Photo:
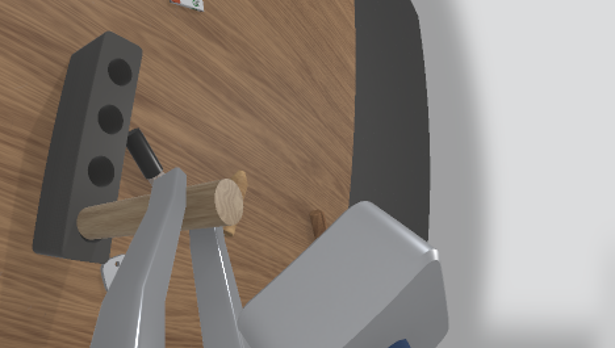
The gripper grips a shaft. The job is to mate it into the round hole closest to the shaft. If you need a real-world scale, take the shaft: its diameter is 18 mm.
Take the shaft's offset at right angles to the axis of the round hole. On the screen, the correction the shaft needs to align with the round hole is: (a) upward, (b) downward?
(b) downward
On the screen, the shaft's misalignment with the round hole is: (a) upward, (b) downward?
(a) upward
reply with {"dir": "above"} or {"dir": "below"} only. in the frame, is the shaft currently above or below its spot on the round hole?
{"dir": "above"}
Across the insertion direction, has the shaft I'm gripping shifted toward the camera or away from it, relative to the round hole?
It has shifted toward the camera.
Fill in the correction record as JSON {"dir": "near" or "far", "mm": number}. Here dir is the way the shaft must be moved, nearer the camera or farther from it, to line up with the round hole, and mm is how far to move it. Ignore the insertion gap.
{"dir": "far", "mm": 2.8}
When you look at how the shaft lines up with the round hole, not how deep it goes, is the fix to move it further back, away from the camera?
Yes
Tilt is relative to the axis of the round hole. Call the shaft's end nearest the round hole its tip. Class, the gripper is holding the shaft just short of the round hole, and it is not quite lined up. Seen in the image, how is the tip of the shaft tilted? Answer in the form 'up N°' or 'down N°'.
down 5°
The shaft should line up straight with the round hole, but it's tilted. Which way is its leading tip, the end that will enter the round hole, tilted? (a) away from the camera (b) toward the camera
b
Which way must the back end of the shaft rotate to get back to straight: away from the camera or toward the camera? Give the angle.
Toward the camera, 3°
